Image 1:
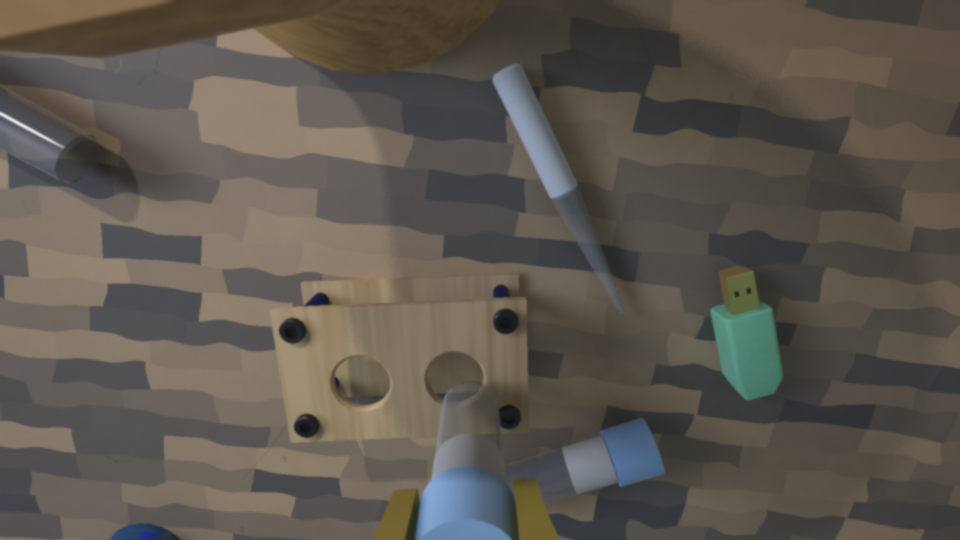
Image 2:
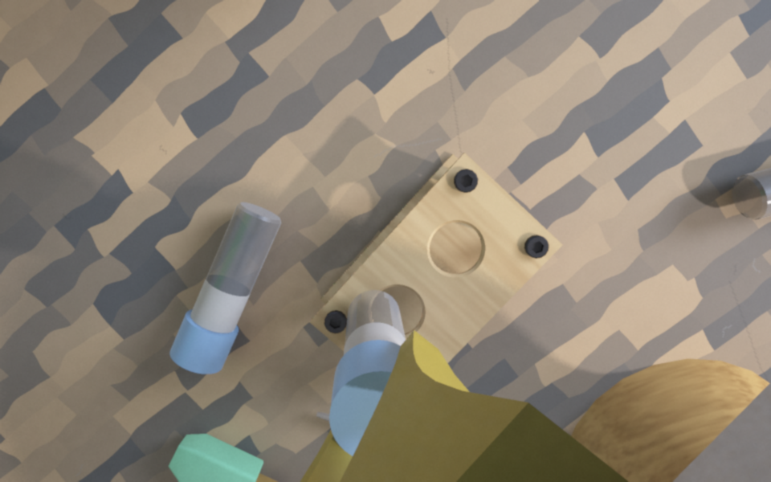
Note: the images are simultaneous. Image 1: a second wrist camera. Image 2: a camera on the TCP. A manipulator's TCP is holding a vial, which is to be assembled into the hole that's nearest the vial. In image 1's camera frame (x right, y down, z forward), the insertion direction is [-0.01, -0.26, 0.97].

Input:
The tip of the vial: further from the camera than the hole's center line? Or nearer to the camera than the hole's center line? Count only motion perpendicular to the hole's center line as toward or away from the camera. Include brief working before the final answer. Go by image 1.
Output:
Image 1: tip at [470, 405], hole at [455, 379]
Image 2: tip at [373, 313], hole at [396, 312]
Let g be the gap along the axis, d the offset away from image 1's camera, and s the offset to the right in image 1
s ≈ 4.3 mm
In image 1 it looks 6.4 mm out along the axis: 0.46 g + 0.89 d - 0.03 s = 6.4
In image 2 it looks 0.0 mm out along the axis: 0.3 g - 0.75 d + 0.59 s = 0.0
Solving: g = 4.3 mm, d = 5.1 mm
=> Further
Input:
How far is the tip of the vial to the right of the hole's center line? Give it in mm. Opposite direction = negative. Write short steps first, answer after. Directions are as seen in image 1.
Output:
Tip at [470, 405], hole at [455, 379]
Gap along the axis ≈ 4.4 mm
Pushed straight in, it lands at [470, 397]
Its miss has a component of 16.1 px to the right
Scale that way ≈ 3.71 px/mm
Offset = 16.1 / 3.71 = 4.3 mm
=> 4.3
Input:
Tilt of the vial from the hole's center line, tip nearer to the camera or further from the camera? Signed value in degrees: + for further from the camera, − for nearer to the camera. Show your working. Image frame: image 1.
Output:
Tip at [470, 405]
30 mm back along its center line: [468, 474]
If it were straight, that would be at [469, 481]
The difference has a component of 6.9 px nearer to the camera
At about 4.19 px/mm, that's 6.9 / 4.19 = 1.6 mm
Its rear end leans asin(1.6 / 30) = 3° that way, so its tip points further from the camera
=> 3
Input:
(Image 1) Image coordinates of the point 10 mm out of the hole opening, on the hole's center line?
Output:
[453, 398]
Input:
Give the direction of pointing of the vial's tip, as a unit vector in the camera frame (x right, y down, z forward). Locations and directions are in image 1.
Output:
[-0.01, -0.21, 0.98]
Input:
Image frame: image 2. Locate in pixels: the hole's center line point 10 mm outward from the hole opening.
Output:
[397, 323]
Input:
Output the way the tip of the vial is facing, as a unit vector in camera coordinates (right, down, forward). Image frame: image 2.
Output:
[-0.04, -0.19, 0.98]
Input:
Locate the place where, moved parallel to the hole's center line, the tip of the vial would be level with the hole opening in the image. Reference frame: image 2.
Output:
[374, 309]
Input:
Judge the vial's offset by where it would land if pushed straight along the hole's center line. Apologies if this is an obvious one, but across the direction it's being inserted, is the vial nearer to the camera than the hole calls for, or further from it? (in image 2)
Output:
nearer
